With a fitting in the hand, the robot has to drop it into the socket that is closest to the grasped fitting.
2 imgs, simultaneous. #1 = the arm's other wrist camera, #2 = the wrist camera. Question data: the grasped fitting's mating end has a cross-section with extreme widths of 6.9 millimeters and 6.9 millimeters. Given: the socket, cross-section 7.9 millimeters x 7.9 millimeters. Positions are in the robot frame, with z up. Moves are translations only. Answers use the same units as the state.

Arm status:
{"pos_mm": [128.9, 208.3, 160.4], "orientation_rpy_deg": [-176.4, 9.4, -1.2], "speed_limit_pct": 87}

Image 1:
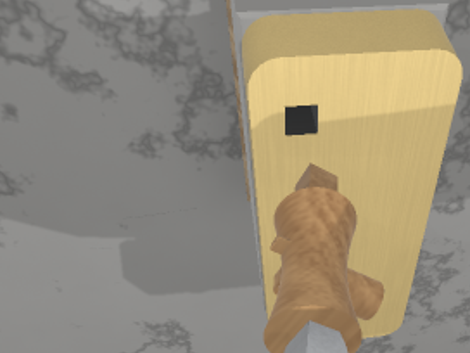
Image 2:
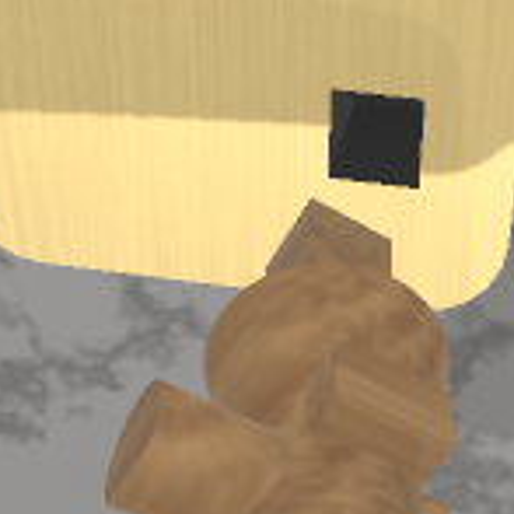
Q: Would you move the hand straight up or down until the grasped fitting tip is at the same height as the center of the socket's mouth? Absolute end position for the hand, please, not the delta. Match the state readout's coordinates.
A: [128.9, 208.3, 140.4]
